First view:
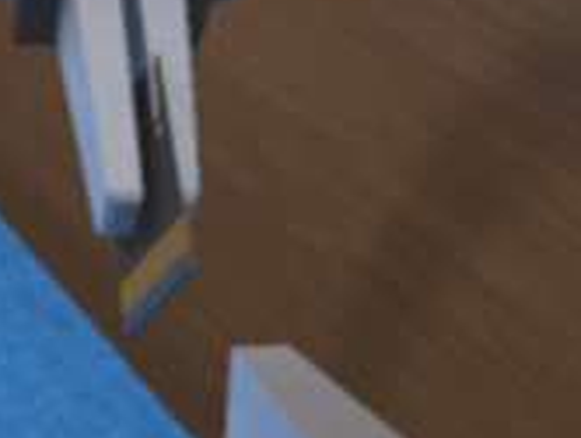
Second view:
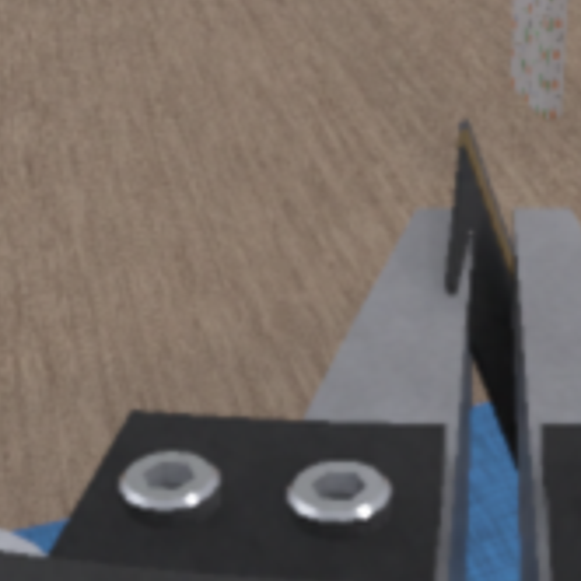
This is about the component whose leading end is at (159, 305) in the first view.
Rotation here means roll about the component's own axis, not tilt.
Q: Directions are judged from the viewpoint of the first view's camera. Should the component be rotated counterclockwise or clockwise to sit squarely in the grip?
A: counterclockwise
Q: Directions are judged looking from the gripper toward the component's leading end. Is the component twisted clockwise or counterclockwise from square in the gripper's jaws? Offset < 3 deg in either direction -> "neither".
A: counterclockwise
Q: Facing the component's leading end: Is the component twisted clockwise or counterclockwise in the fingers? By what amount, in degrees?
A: clockwise, 18.2 deg
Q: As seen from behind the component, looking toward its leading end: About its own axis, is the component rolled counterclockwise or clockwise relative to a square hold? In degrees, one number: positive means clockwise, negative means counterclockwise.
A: -18.2
